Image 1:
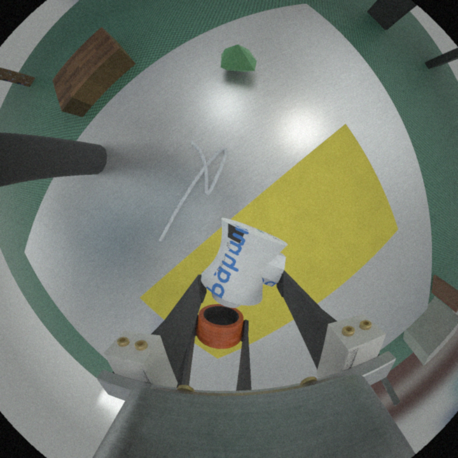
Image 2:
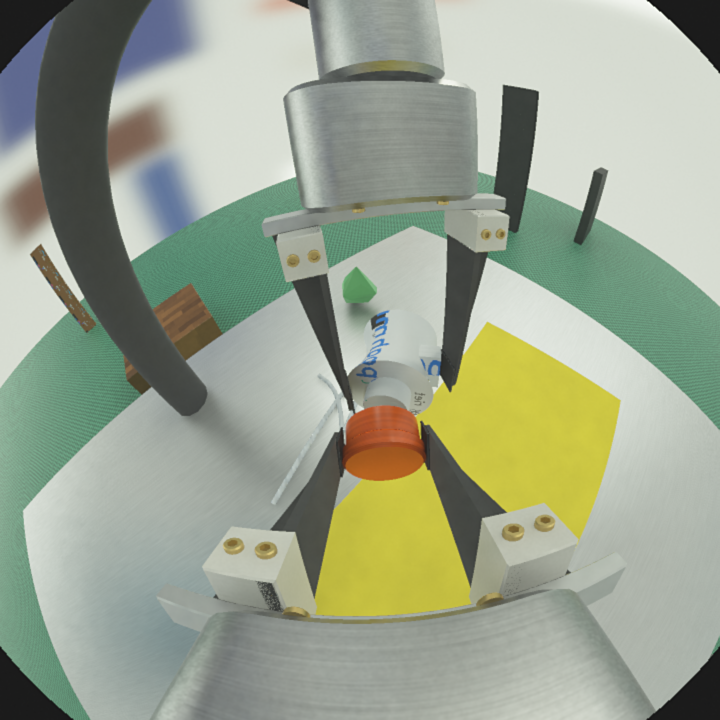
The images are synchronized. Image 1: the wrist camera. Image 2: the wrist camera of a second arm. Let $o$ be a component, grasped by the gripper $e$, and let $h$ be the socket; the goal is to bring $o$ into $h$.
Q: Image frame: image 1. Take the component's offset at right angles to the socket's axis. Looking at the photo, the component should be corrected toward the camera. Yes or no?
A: Yes
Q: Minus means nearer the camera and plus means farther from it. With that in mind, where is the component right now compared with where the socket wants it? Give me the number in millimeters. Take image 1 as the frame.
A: +4.1 mm
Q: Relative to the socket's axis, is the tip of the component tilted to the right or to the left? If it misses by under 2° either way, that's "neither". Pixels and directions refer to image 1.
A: left
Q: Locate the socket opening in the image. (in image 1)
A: (221, 314)
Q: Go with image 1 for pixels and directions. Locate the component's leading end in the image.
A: (226, 298)
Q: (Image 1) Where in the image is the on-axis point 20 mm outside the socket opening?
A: (223, 295)
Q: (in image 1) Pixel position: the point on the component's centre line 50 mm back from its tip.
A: (248, 246)
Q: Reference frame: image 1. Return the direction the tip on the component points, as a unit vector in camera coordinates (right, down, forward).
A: [-0.35, 0.93, 0.13]
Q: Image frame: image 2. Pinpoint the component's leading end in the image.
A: (385, 409)
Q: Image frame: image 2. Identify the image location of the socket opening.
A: (381, 427)
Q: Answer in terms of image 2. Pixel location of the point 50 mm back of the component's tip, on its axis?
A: (397, 352)
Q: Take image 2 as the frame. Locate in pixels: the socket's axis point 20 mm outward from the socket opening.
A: (379, 399)
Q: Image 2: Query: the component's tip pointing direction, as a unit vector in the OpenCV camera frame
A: [-0.23, 0.69, -0.68]
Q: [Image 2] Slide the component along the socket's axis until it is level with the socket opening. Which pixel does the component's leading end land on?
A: (387, 430)
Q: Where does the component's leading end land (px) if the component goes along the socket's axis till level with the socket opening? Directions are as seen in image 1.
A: (224, 312)
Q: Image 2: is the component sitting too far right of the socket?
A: yes
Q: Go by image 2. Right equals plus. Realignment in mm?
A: -2.8 mm
